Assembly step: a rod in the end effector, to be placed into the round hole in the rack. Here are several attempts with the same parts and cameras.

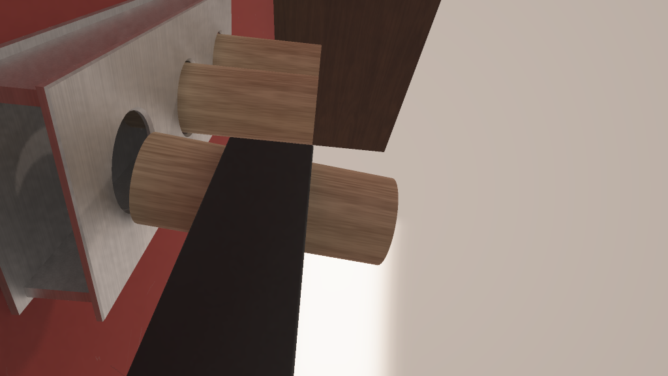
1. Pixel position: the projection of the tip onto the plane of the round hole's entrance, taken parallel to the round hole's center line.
(137, 176)

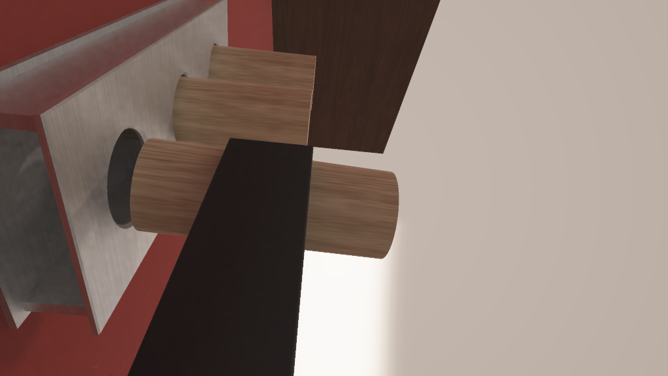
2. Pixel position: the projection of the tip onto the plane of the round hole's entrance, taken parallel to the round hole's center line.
(128, 182)

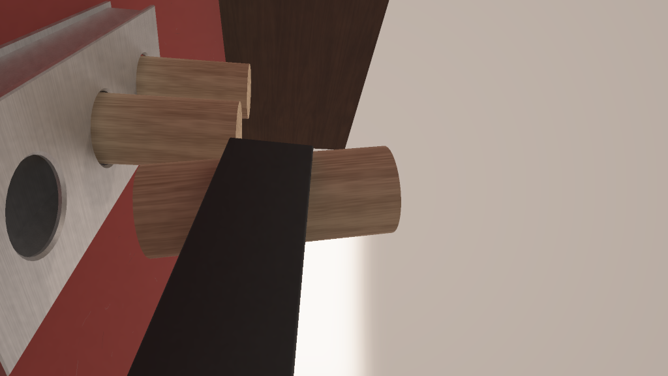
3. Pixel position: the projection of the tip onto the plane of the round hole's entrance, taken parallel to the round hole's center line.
(40, 207)

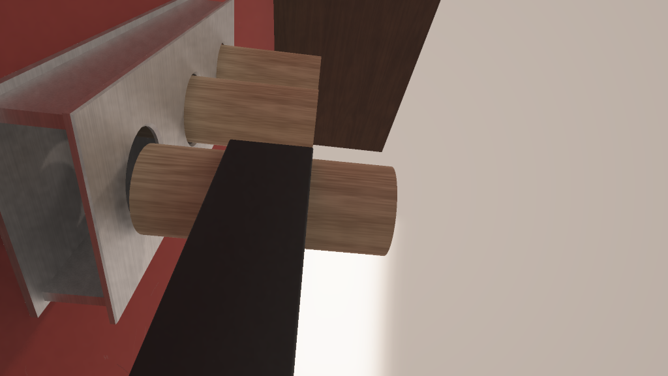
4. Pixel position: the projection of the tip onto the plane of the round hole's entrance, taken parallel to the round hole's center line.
(140, 188)

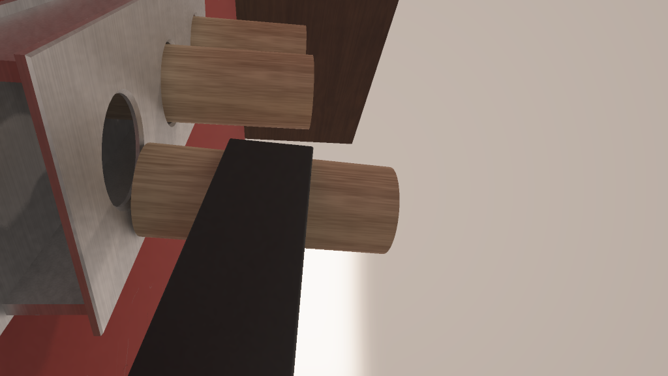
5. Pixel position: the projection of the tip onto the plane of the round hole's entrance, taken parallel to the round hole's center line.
(142, 189)

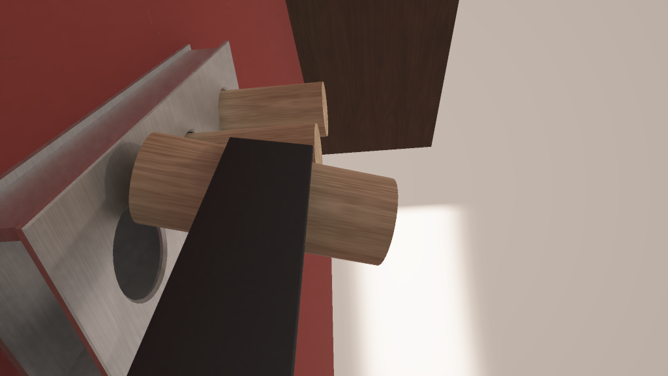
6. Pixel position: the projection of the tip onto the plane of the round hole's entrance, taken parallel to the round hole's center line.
(134, 178)

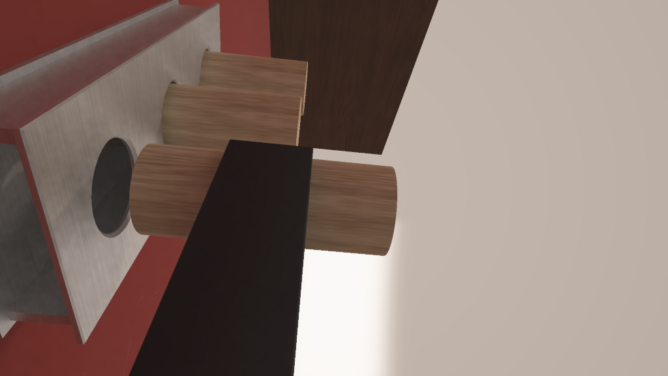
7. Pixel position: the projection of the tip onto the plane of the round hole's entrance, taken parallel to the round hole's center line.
(118, 186)
